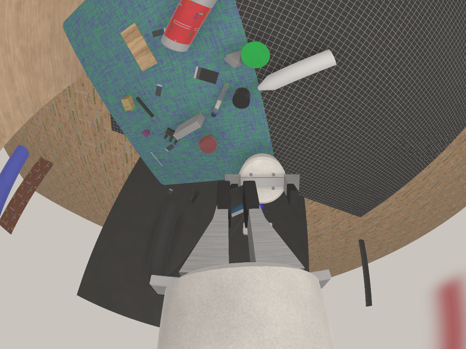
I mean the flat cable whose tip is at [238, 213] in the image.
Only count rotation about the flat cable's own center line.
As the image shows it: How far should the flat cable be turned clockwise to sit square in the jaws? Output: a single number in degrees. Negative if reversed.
28.3
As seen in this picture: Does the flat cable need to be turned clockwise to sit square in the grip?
yes
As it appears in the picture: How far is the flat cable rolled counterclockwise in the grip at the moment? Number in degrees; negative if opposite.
28.3
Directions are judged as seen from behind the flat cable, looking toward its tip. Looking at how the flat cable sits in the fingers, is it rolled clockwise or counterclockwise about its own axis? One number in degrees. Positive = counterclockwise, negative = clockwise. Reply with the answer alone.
28.3
